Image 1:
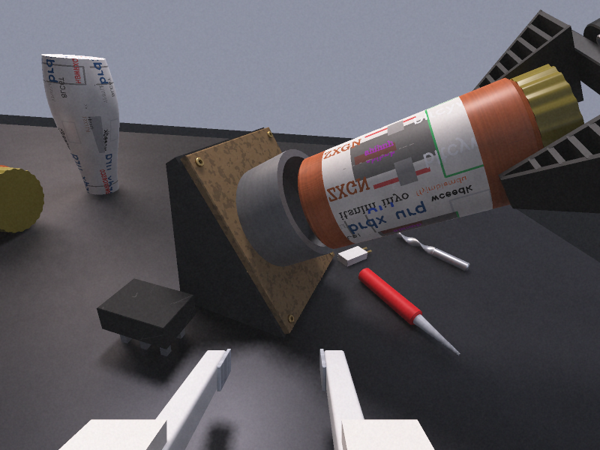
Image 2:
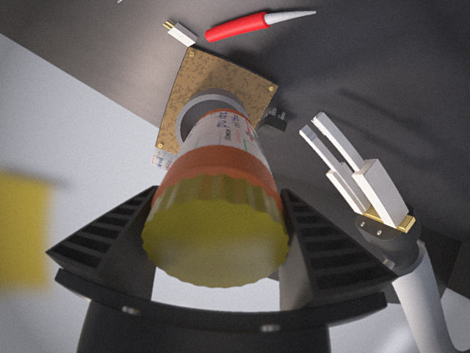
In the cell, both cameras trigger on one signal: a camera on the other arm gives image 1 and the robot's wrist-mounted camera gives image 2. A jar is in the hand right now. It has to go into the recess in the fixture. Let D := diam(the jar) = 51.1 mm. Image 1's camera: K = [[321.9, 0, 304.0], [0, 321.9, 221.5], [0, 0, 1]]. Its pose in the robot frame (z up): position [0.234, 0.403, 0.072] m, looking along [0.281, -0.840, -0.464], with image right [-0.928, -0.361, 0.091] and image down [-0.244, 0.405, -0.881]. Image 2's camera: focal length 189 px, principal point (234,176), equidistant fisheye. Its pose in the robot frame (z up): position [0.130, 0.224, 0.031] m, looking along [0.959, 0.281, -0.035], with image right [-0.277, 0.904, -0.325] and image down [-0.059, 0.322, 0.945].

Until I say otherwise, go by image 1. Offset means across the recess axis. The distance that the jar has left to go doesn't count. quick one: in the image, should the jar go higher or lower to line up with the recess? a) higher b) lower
a
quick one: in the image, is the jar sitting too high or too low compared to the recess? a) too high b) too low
b
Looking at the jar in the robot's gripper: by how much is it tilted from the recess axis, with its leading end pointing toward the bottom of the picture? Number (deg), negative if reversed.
-3
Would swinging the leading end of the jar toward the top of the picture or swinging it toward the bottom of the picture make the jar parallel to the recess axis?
down
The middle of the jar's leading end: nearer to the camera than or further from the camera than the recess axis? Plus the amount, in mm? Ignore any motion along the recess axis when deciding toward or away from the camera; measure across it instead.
9.5 mm nearer
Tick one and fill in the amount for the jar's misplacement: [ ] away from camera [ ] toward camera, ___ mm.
Toward camera, 9.5 mm
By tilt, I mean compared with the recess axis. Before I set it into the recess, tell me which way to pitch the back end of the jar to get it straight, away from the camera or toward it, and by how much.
Toward the camera by 4°
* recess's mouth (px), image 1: (312,200)
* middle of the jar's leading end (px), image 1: (320,203)
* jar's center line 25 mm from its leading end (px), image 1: (363,189)
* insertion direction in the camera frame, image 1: [-0.81, 0.30, 0.50]
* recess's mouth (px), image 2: (212,131)
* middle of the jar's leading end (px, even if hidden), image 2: (223,139)
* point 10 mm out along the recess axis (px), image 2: (211,136)
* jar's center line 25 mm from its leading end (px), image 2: (222,151)
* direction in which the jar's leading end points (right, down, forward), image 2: [-0.02, -0.52, 0.86]
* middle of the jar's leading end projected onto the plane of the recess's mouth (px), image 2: (223,134)
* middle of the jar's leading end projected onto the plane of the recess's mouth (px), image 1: (307,208)
